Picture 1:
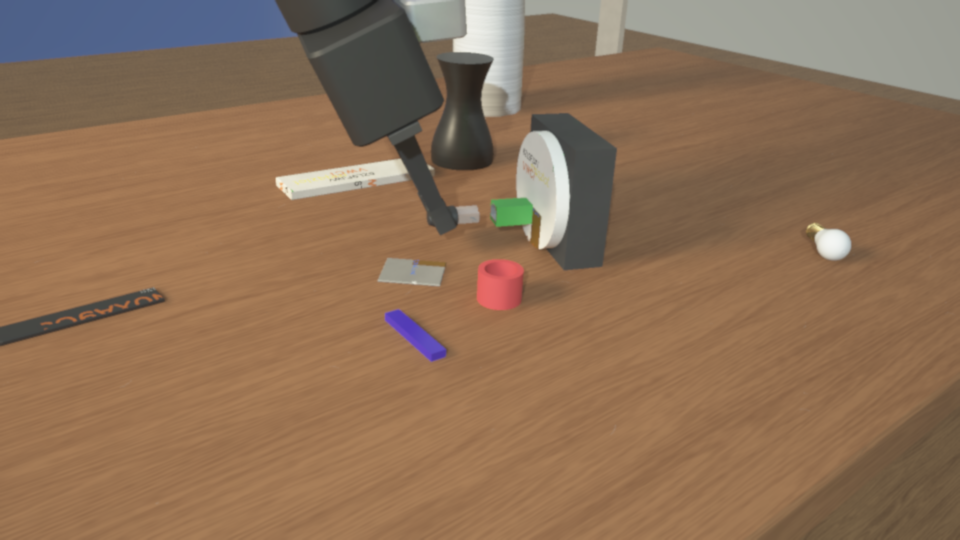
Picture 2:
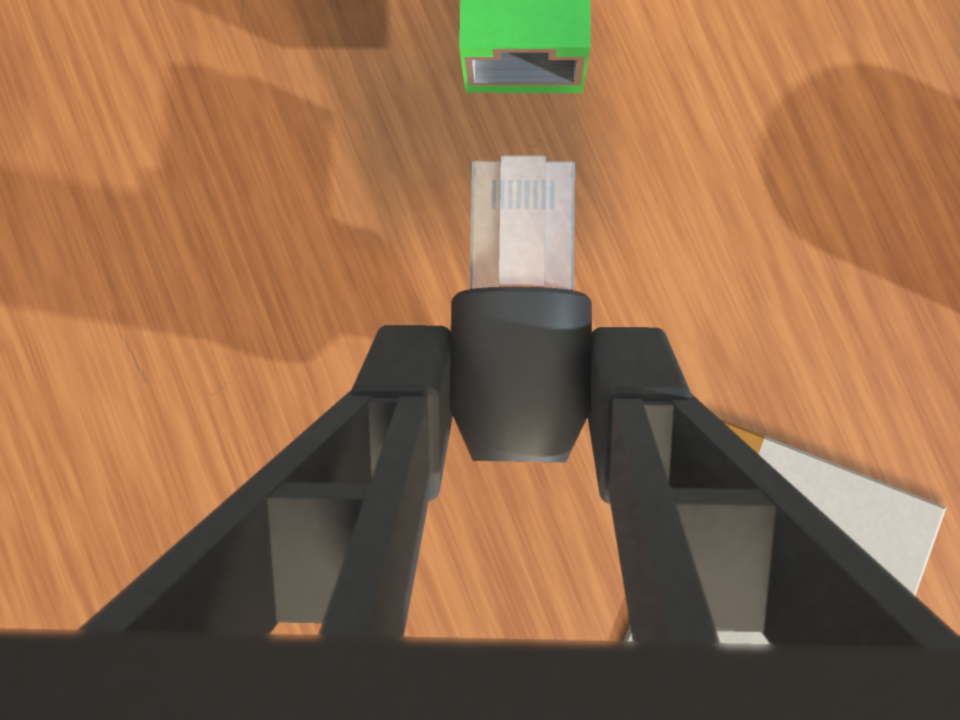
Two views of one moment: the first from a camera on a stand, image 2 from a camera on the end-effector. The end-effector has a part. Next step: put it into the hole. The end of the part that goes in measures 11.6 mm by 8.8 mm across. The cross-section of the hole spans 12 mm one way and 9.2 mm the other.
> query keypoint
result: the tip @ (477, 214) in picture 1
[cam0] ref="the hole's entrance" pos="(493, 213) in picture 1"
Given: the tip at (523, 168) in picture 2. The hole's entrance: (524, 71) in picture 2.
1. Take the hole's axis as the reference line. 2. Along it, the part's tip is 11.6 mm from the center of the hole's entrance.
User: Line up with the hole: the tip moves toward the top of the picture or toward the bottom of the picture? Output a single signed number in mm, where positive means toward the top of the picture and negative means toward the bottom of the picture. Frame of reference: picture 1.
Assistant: +0.1

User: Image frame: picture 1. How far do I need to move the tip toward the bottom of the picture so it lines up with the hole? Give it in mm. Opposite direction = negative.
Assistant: -0.1

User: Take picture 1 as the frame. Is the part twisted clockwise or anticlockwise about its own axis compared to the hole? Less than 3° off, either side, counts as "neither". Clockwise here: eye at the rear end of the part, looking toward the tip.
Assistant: neither

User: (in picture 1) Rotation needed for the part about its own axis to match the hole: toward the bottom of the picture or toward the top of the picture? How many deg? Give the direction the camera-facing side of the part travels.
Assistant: 0.0°

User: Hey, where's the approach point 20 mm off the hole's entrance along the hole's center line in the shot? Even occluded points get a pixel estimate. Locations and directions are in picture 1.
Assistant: (465, 215)

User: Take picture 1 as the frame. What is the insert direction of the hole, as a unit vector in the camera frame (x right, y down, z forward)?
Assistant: [0.96, -0.09, 0.26]

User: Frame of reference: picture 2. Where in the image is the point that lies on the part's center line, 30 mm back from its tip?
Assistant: (519, 426)

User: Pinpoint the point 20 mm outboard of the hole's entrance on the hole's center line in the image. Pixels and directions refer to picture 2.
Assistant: (522, 238)

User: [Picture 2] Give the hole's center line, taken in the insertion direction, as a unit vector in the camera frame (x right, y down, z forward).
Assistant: [0.02, -0.99, 0.11]

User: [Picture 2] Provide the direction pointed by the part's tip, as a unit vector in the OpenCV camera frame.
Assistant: [0.02, -0.99, 0.10]

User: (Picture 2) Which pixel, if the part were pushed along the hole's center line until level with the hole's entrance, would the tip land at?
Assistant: (524, 71)

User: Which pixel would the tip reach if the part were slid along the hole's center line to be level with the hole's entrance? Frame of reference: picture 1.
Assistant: (493, 213)
